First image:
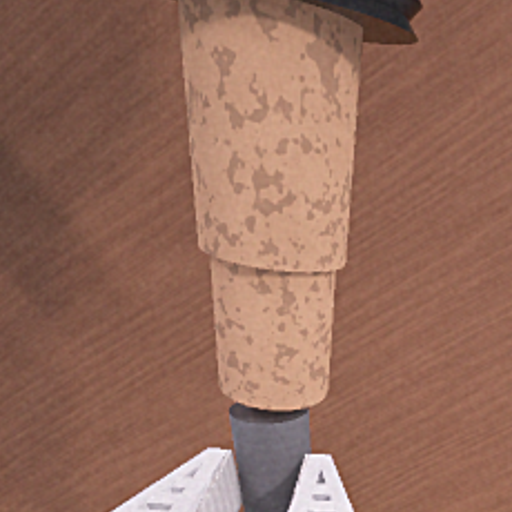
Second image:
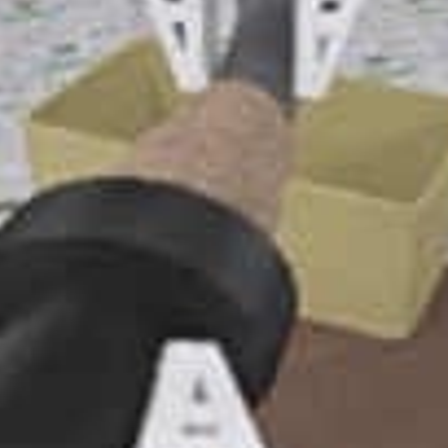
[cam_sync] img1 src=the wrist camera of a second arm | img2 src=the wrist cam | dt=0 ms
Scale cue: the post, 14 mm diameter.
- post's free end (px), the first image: [269, 408]
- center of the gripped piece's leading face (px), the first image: [275, 387]
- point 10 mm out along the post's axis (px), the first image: [263, 352]
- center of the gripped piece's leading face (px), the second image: [236, 142]
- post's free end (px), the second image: [247, 130]
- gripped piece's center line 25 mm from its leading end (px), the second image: [195, 207]
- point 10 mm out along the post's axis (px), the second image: [241, 158]
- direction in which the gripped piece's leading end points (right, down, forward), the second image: [0.12, -0.59, 0.80]
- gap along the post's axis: 4 mm
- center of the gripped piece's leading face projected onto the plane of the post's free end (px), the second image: [239, 132]
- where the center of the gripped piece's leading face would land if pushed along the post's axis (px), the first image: [277, 408]
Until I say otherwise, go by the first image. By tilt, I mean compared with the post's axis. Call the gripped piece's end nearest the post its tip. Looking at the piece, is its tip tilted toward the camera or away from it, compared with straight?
away
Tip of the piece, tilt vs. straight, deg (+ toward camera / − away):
-5.5°
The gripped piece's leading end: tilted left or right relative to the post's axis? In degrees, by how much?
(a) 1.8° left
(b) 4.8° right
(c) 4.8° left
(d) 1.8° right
c
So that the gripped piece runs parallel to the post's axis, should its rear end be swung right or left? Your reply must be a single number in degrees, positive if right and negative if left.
-4.8
